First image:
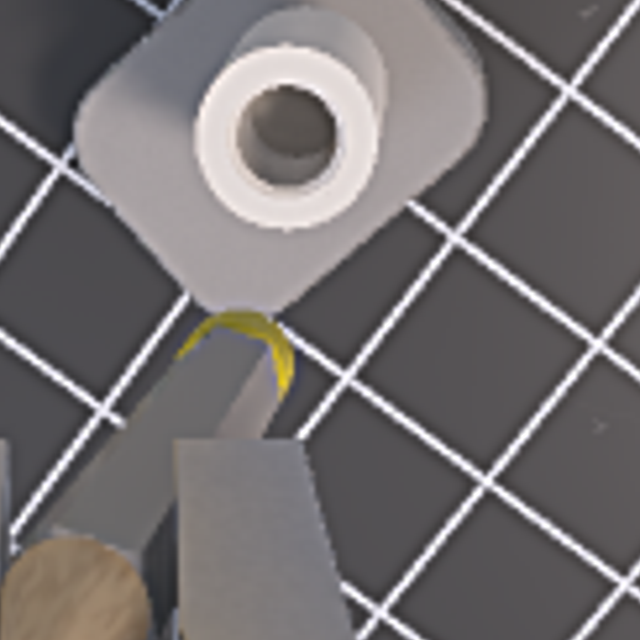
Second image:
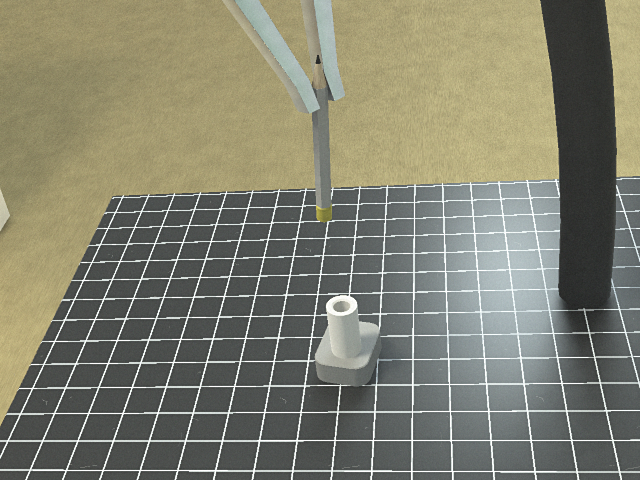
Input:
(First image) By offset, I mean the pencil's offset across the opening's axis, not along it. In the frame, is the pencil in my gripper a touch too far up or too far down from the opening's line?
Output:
down
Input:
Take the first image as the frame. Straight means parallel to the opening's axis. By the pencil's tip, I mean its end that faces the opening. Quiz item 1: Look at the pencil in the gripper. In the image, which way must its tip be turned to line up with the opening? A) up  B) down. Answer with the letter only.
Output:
A
